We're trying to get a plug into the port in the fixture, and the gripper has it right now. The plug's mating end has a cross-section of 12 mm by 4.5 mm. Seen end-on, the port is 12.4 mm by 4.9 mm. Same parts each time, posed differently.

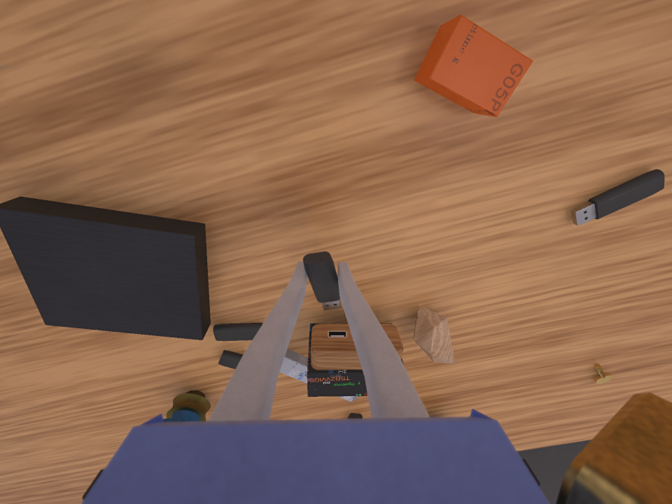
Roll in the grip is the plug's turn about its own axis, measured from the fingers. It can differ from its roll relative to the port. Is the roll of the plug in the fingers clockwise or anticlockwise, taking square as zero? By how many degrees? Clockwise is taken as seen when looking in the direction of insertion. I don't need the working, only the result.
Anticlockwise, 2°

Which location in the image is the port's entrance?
(337, 334)

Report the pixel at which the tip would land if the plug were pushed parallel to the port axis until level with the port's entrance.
(331, 337)

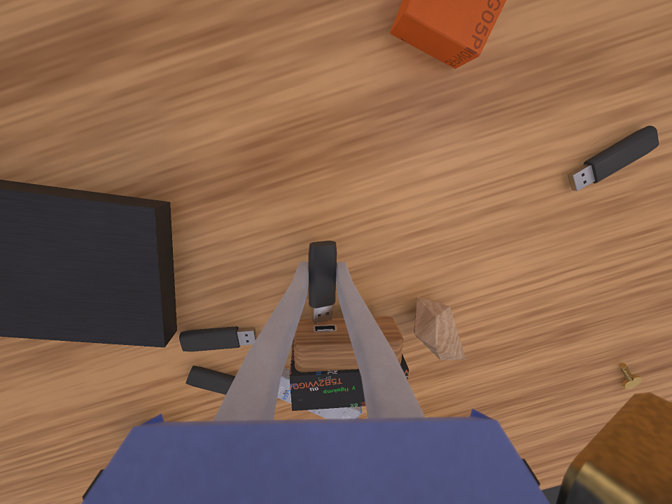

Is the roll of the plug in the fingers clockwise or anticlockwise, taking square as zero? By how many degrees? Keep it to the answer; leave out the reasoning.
Anticlockwise, 20°

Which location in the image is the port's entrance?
(325, 328)

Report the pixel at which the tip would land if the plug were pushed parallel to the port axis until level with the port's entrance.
(322, 326)

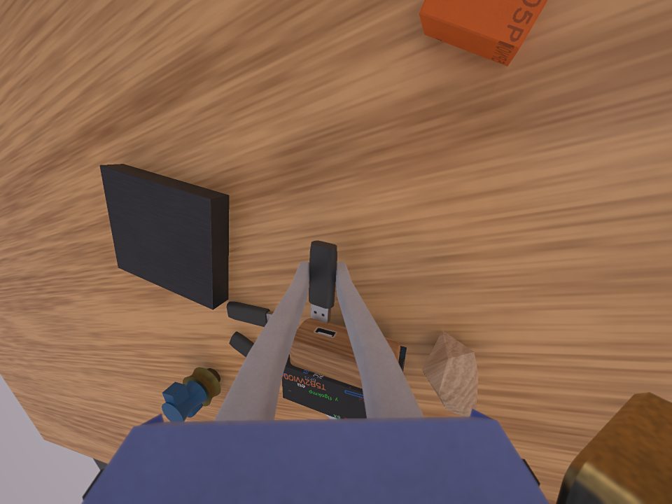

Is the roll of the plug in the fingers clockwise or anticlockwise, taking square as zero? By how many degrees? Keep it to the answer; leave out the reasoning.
Clockwise, 28°

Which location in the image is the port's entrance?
(325, 332)

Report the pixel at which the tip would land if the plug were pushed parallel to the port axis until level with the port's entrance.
(320, 330)

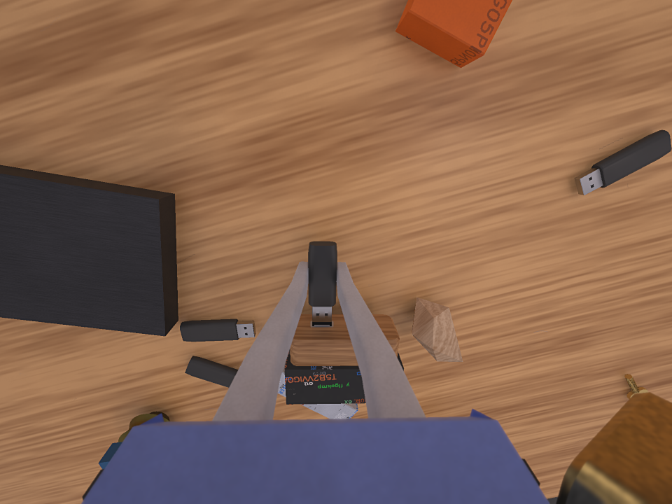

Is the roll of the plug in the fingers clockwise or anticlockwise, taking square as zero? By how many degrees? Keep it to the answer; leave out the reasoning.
0°

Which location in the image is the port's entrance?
(322, 323)

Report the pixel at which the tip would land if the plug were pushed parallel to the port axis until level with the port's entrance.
(322, 323)
